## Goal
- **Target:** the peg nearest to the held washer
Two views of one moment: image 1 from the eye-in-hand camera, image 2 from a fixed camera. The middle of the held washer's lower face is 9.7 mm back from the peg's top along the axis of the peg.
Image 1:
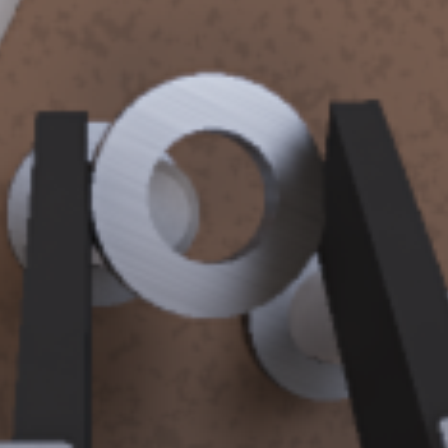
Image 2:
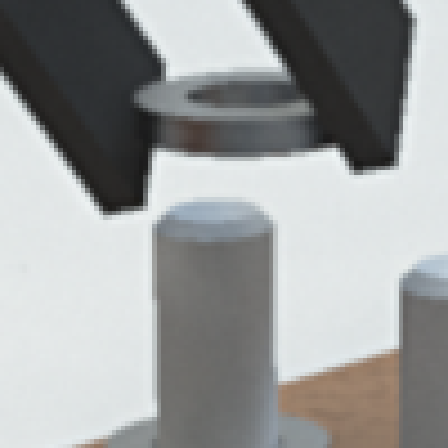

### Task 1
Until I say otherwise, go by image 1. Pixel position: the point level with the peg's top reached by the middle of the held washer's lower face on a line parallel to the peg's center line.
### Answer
[180, 199]

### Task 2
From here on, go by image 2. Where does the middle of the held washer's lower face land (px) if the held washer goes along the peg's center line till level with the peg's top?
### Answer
[252, 208]

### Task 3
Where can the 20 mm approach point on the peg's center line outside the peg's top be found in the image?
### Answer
[210, 53]

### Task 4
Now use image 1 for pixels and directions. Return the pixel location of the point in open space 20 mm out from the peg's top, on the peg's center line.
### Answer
[188, 212]

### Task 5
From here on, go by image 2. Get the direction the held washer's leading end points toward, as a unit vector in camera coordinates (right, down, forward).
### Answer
[0.05, 0.92, 0.40]

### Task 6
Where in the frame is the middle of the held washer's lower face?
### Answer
[251, 132]

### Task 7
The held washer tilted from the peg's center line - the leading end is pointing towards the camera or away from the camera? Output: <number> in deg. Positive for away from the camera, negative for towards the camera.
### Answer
-1

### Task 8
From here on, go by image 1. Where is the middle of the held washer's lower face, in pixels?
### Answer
[202, 197]

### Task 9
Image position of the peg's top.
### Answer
[146, 213]

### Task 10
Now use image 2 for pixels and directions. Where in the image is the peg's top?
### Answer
[213, 209]
